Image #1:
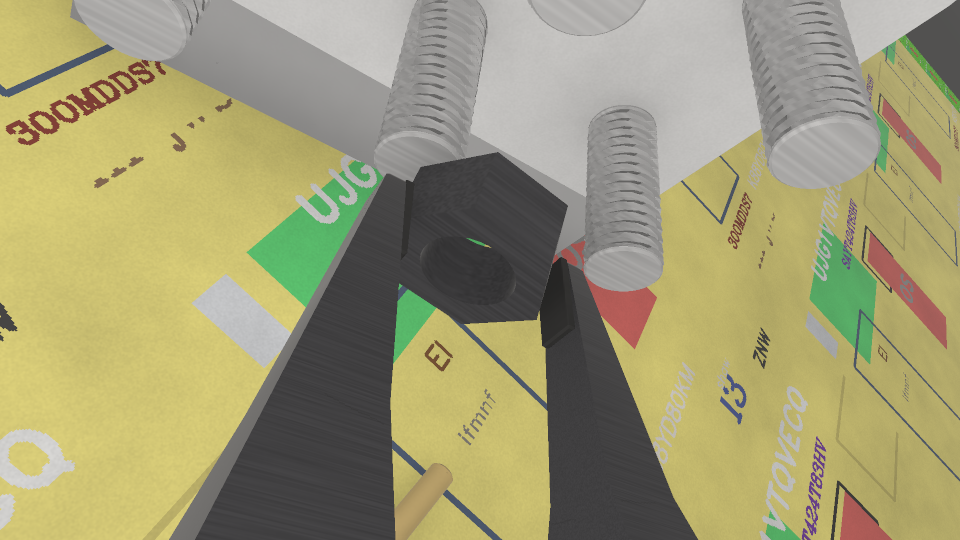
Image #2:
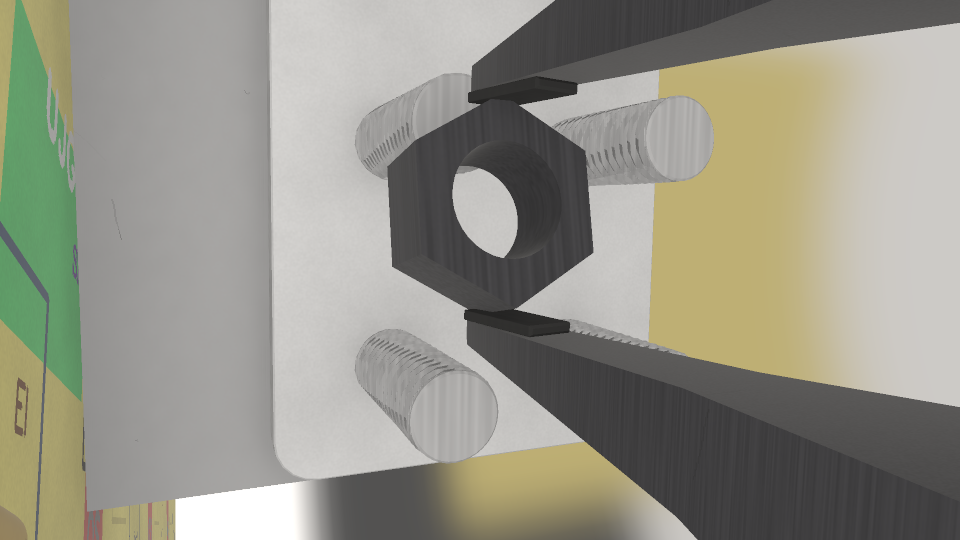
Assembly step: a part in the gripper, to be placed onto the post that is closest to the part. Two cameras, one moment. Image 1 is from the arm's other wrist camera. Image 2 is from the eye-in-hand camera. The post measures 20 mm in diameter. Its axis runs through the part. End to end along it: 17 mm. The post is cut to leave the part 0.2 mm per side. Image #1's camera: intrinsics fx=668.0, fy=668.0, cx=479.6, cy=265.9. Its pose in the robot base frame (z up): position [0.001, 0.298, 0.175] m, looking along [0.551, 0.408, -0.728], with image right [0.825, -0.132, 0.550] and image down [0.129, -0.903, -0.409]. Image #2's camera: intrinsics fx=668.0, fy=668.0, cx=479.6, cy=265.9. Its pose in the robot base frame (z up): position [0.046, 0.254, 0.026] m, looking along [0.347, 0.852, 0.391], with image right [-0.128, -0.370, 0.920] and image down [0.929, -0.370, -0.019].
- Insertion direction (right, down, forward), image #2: [-0.39, -0.09, 0.92]
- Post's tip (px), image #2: [460, 122]
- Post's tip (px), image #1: [418, 167]
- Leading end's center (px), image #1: [489, 215]
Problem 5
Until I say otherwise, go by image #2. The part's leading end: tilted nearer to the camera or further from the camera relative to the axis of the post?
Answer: Nearer
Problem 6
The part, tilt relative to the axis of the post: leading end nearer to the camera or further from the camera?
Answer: Nearer
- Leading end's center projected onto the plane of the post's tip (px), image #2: [462, 217]
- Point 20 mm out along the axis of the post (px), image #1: [401, 243]
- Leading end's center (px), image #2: [470, 217]
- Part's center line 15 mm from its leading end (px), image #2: [503, 201]
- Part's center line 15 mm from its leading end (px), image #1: [470, 265]
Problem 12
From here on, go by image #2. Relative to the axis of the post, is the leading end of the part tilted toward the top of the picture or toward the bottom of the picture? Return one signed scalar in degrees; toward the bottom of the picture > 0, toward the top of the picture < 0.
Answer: +12
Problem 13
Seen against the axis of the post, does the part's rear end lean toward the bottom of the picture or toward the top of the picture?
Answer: Up
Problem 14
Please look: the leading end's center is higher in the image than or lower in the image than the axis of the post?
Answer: Lower
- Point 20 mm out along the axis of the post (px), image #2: [504, 109]
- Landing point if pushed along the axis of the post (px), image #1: [491, 201]
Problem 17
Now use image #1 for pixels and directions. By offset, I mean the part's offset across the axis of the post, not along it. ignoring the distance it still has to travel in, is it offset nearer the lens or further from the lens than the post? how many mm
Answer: further from the lens, 7 mm
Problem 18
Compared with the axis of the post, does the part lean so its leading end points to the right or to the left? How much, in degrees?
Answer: Right, 10°
